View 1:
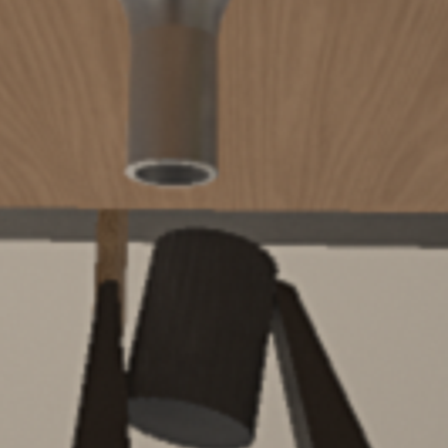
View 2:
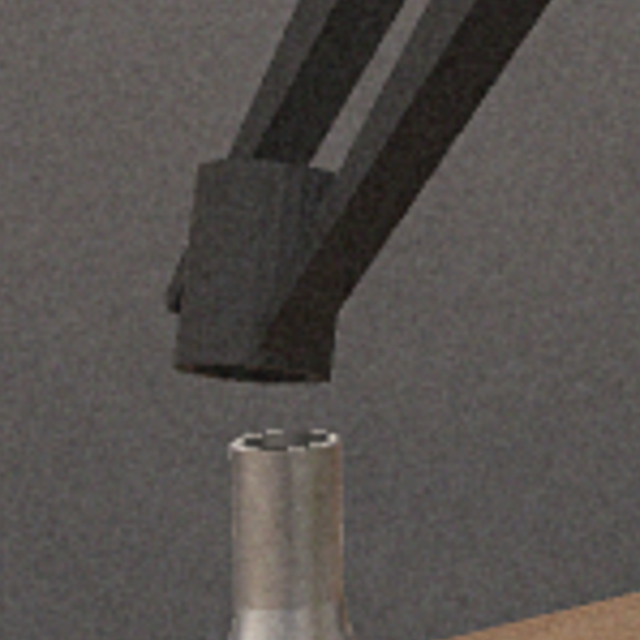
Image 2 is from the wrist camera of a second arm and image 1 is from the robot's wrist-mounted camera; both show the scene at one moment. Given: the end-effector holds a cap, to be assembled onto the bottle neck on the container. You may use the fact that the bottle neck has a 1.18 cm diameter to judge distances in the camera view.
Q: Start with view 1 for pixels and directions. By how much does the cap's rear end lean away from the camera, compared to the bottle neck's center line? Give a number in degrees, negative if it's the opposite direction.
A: -15

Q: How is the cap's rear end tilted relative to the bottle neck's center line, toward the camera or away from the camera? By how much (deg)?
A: Toward, 15°

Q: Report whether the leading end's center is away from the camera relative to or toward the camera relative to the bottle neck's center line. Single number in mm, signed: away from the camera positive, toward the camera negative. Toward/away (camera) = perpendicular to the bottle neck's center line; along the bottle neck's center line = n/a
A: 7.5

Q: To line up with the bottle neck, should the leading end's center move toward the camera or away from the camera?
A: Toward

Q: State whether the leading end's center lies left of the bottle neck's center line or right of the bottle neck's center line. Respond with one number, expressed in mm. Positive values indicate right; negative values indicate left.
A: 5.5

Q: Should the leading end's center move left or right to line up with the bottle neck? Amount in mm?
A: Left, 5.5 mm
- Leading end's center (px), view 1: (214, 259)
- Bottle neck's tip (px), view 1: (171, 174)
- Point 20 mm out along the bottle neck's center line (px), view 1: (169, 334)
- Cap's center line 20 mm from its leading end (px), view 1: (188, 407)
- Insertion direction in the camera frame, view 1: [0.06, -0.93, 0.35]
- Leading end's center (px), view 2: (252, 373)
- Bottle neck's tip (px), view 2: (285, 440)
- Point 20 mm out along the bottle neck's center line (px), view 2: (281, 264)
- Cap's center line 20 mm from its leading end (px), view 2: (272, 195)
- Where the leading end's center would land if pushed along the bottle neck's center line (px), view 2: (254, 455)
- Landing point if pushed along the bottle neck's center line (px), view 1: (214, 191)

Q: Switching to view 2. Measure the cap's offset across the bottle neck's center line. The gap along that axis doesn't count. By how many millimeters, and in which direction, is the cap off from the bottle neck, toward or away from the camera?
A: 8.7 mm toward the camera

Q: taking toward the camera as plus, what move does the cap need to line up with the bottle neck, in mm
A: -8.7 mm
